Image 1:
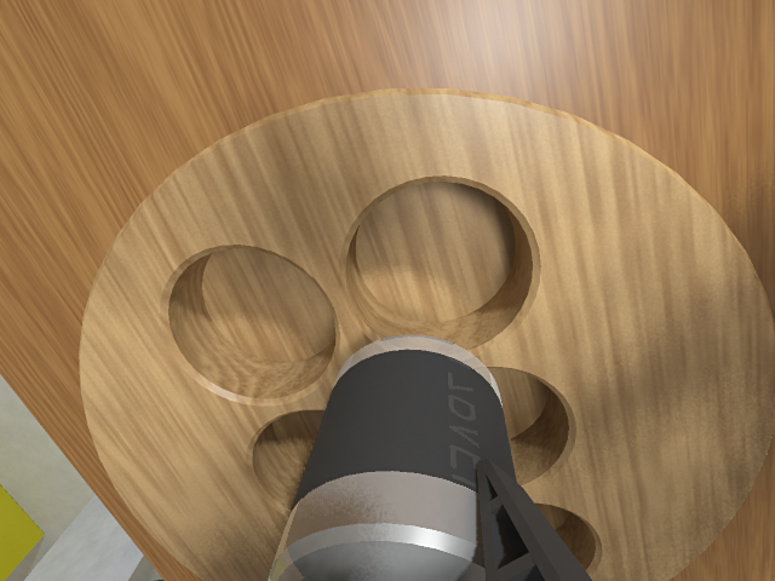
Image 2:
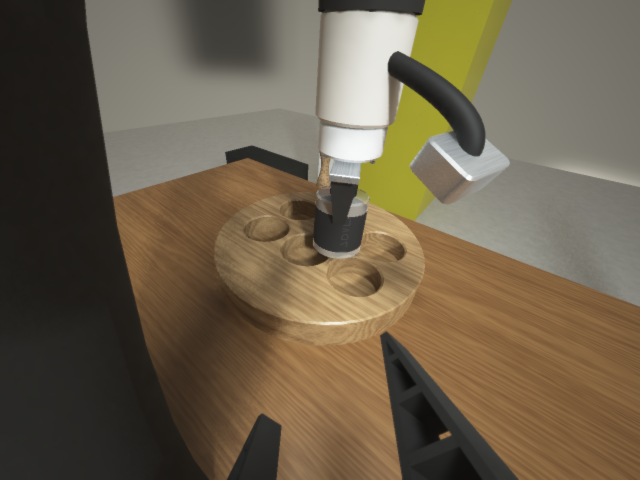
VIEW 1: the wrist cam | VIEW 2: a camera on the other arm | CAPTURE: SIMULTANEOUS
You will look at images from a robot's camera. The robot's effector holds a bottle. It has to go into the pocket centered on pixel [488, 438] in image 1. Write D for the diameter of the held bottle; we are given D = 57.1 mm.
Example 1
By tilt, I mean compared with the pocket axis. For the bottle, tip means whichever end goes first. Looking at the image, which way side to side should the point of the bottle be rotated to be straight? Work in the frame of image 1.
Left
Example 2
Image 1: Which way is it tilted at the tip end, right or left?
right
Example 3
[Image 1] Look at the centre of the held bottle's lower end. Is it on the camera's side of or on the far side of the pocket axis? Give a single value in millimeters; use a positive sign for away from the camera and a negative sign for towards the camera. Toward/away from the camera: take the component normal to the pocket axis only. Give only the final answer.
-26.9
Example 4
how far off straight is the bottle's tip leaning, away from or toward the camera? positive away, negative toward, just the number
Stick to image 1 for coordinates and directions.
-3°
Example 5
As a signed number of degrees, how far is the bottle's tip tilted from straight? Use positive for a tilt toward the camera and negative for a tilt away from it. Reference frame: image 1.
+3°
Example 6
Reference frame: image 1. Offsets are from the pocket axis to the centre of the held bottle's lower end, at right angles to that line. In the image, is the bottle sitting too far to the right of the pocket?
No
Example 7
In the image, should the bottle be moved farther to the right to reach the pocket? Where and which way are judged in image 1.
Yes
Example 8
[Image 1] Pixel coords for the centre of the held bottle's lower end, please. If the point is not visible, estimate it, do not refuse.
(415, 401)
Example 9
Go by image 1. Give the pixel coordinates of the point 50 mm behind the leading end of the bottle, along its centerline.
(404, 542)
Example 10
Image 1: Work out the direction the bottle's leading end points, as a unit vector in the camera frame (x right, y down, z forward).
[0.12, -0.45, 0.88]
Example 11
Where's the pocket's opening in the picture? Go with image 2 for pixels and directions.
(306, 248)
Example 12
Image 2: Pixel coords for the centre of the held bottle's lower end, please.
(336, 245)
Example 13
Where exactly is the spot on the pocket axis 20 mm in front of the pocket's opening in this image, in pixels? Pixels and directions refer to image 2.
(306, 235)
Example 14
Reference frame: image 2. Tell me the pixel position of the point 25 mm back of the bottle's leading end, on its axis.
(338, 227)
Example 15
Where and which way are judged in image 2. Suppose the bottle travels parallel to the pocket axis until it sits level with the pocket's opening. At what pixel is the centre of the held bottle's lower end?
(335, 251)
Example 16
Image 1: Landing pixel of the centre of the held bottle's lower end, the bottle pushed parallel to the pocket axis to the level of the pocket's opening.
(415, 386)
